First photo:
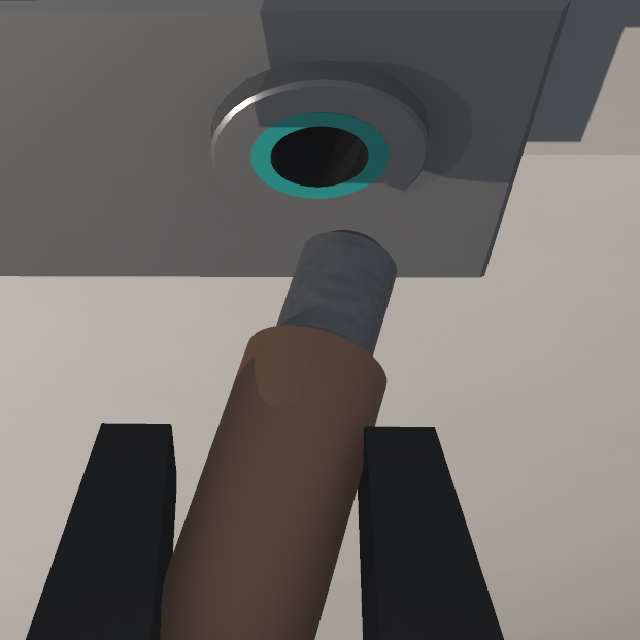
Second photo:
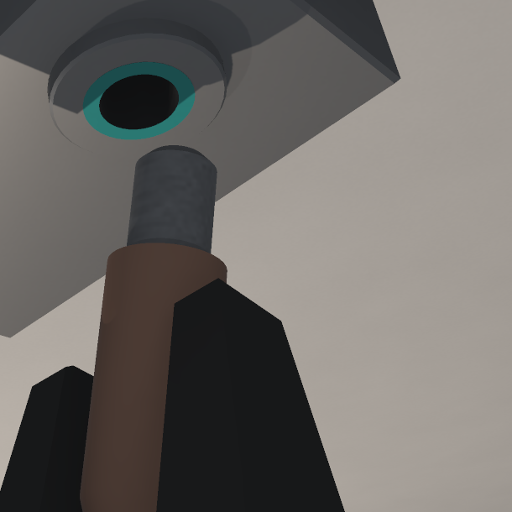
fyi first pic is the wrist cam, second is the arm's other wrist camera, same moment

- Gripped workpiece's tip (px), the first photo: x=352, y=251
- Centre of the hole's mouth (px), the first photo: x=319, y=157
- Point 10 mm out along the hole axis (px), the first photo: x=320, y=238
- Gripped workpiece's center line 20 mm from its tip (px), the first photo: x=299, y=420
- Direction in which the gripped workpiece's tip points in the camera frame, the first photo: [0.29, -0.85, 0.44]
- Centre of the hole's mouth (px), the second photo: x=139, y=102
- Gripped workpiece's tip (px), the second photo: x=177, y=159
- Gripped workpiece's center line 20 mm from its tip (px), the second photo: x=162, y=316
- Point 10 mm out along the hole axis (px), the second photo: x=149, y=165
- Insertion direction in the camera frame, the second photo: [-0.13, -0.87, 0.48]
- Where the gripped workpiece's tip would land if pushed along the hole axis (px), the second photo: x=164, y=92
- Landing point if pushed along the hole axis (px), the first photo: x=350, y=165
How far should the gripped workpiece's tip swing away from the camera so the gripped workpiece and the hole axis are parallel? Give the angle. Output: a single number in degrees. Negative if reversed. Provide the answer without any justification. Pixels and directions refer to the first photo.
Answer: -3.5
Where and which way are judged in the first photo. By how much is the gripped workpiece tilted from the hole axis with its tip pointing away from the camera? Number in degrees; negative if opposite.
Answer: 3.5
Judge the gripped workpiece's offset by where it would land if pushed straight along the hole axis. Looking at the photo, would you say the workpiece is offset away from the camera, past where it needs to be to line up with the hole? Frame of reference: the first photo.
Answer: Yes
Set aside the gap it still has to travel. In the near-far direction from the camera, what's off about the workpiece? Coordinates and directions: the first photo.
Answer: It's too far from the camera.
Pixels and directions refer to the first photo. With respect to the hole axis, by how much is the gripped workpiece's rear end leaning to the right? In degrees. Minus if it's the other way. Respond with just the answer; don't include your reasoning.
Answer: -15.8
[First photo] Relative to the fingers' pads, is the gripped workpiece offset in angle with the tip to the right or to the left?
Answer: Right
